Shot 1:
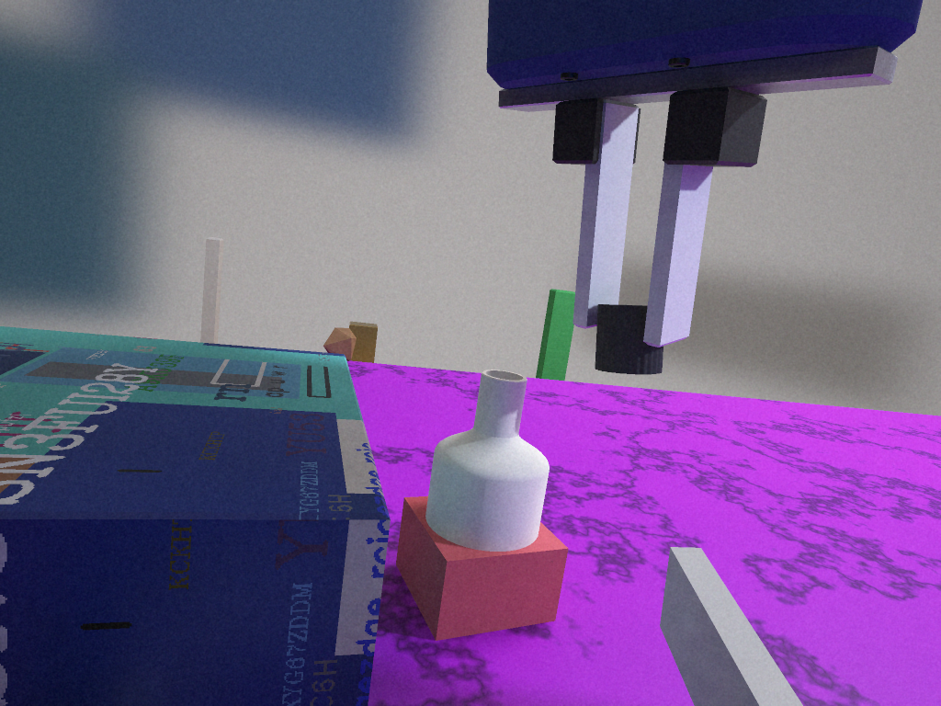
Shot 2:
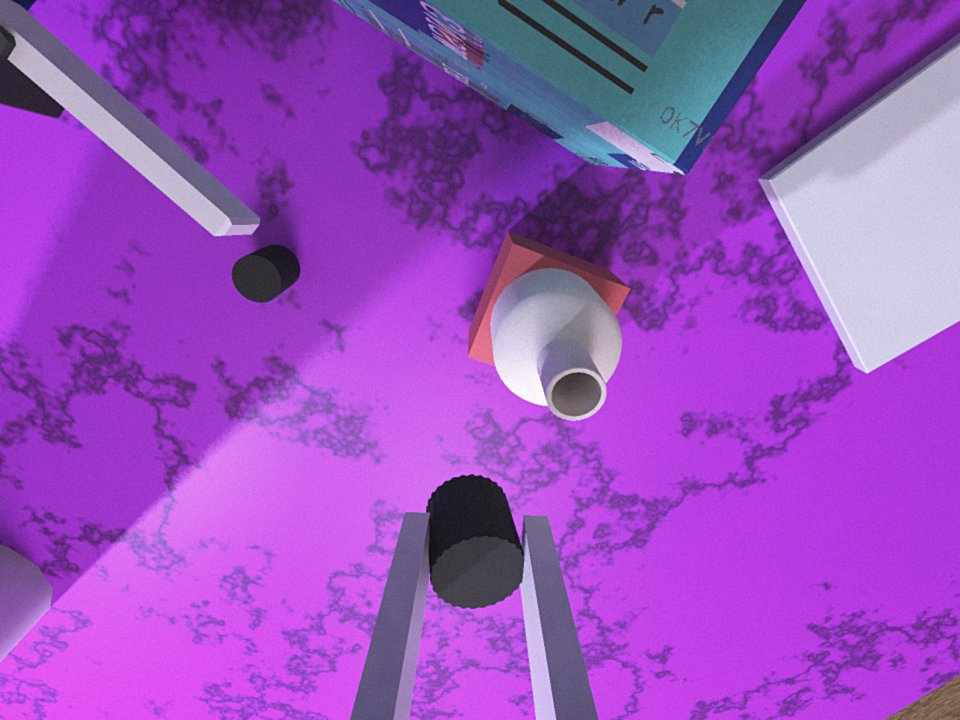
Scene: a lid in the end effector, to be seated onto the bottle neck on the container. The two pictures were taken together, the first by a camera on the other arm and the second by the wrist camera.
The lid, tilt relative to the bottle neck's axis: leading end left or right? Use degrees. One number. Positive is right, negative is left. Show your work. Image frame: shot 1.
Leading end at (628, 370)
20 mm back along its center line: (631, 308)
If it were straight, that would be at (639, 309)
The difference has a component of 8.0 px left
At about 3.22 px/mm, that's 8.0 / 3.22 = 2.5 mm
Its back end leans asin(2.5 / 20) = 7° that way, so its leading end points right
Answer: 7
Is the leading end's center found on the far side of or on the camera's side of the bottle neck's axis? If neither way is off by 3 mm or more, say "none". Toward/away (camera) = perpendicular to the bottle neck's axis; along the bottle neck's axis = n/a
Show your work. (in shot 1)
Shot 1: leading end at (628, 370), bottle neck at (504, 375)
Shot 2: leading end at (466, 508), bottle neck at (576, 394)
Let g be the gap along the axis, d the offset away from shot 1's camera, and s the offset to the right in shot 1
s ≈ 38.6 mm
In shot 1 it looks 7.7 mm out along the axis: 0.98 g + 0.2 d - 0.02 s = 7.7
In shot 2 it looks 16.7 mm out along the axis: 0.51 g + 0.85 d + 0.15 s = 16.7
Solving: g = 6.9 mm, d = 8.7 mm
Answer: Far side
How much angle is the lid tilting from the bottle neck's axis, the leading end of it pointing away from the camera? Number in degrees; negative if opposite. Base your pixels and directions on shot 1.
-4
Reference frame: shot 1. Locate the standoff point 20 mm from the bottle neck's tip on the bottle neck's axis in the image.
(513, 314)
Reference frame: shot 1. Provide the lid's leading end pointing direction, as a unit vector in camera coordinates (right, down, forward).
[-0.03, 1.00, 0.09]
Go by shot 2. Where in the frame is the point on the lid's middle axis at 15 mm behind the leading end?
(475, 552)
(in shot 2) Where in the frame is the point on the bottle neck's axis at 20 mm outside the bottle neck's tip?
(595, 441)
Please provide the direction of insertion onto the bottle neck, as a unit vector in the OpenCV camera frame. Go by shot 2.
[0.00, -0.41, 0.91]
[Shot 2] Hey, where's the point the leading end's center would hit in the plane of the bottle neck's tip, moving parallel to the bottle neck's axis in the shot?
(467, 490)
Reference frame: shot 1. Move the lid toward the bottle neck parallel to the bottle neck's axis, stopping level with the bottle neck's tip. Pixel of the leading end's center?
(624, 390)
